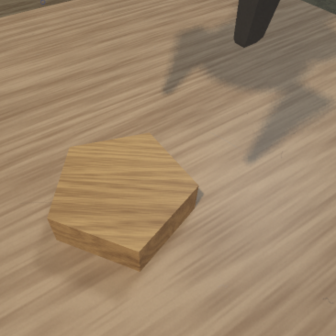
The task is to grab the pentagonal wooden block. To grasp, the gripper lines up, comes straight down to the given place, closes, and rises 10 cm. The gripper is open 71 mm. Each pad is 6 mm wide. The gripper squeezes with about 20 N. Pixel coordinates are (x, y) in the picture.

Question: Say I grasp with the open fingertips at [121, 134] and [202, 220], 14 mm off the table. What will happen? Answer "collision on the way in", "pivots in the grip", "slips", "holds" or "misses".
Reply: holds
